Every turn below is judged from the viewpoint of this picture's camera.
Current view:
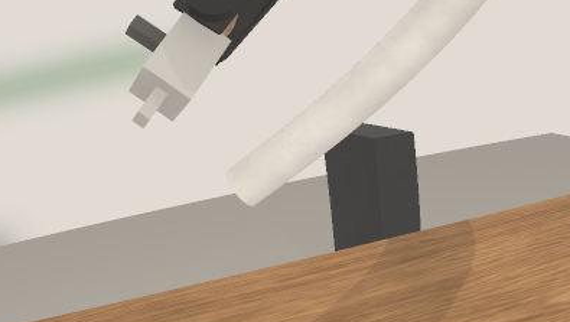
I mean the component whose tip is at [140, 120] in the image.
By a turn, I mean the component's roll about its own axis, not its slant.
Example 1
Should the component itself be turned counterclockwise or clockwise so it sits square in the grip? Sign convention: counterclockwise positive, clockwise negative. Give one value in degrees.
16
